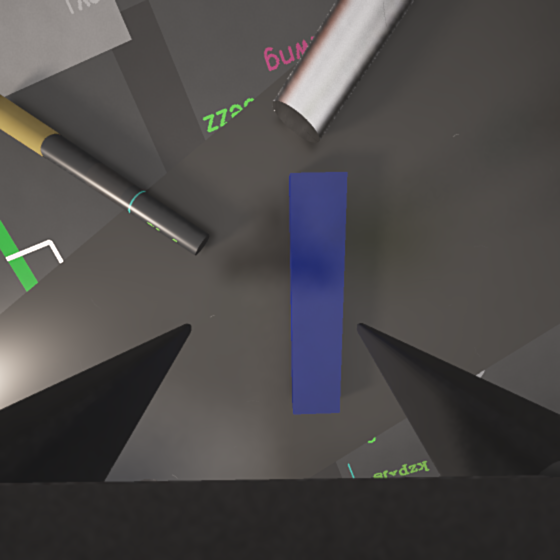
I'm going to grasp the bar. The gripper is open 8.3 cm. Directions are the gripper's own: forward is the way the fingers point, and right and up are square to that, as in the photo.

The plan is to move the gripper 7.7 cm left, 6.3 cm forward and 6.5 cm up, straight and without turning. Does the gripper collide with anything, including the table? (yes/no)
yes

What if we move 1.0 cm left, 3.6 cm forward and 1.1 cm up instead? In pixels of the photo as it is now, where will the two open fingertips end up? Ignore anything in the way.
(191, 287) and (324, 287)

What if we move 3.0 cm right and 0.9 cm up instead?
(251, 310) and (417, 310)

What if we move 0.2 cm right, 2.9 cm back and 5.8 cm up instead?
(160, 205) and (398, 206)
